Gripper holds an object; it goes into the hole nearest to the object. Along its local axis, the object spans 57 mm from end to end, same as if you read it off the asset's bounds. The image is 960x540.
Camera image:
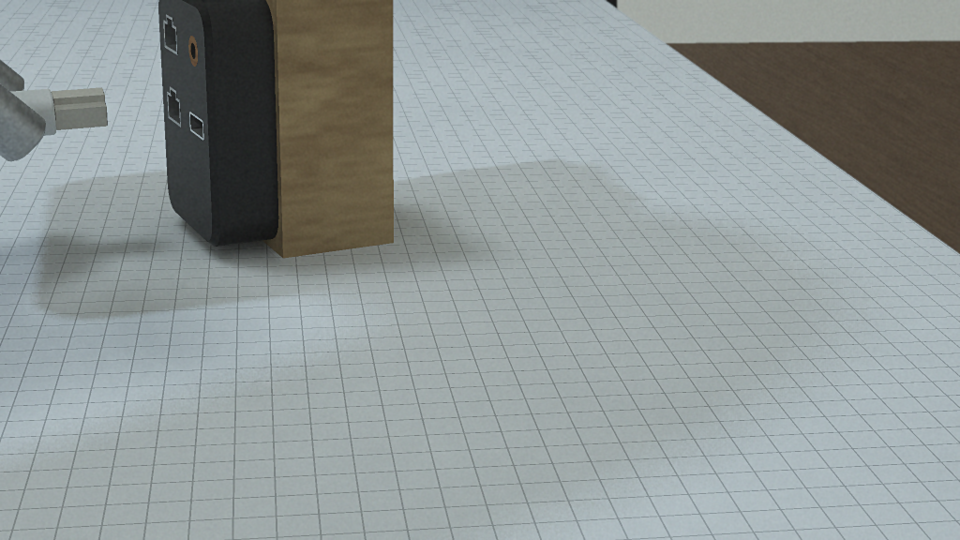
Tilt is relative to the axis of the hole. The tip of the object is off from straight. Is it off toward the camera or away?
toward
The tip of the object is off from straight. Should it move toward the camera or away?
away
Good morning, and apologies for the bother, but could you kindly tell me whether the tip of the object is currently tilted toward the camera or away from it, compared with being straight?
Toward
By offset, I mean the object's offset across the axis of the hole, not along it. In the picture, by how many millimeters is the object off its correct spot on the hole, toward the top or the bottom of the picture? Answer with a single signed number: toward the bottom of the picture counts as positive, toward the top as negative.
-2.3 mm
